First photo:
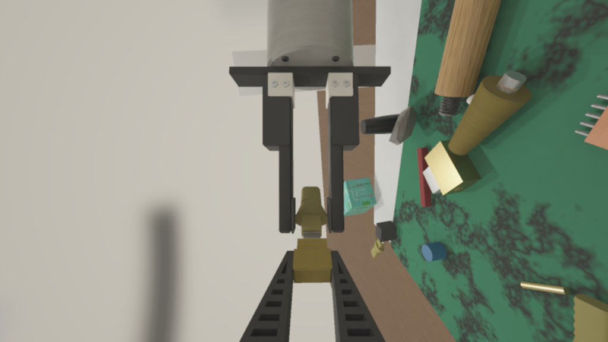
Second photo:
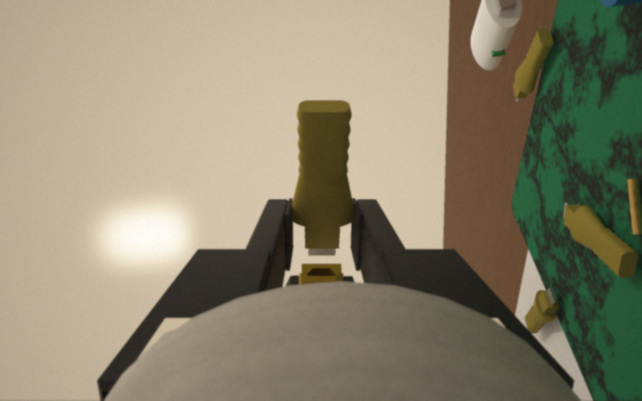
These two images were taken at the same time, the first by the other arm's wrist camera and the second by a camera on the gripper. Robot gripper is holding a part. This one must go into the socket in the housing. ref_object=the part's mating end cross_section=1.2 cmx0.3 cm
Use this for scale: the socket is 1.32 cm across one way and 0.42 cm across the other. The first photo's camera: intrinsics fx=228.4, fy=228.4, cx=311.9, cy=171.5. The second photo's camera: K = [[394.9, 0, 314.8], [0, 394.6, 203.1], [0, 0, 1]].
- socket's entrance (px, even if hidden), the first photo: (311, 243)
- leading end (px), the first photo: (311, 239)
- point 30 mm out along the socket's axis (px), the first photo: (311, 213)
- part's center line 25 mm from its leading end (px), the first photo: (311, 218)
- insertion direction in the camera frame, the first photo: [0.02, 0.47, -0.88]
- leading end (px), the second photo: (321, 253)
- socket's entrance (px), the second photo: (321, 271)
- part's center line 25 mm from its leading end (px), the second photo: (322, 211)
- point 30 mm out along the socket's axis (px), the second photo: (322, 229)
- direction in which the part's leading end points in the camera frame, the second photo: [0.00, 0.75, 0.66]
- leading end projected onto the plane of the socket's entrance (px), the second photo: (321, 263)
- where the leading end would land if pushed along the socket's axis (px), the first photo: (311, 248)

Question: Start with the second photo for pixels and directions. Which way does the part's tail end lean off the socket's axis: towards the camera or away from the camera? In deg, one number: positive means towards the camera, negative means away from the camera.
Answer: -5

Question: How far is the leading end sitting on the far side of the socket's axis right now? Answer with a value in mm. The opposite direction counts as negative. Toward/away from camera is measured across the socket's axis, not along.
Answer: 4.6

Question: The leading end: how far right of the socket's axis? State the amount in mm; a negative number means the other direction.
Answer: -0.1

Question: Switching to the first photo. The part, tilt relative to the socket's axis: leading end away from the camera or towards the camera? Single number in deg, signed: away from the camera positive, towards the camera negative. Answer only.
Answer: -5

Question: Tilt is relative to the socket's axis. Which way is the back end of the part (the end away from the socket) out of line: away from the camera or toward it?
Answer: Away from the camera
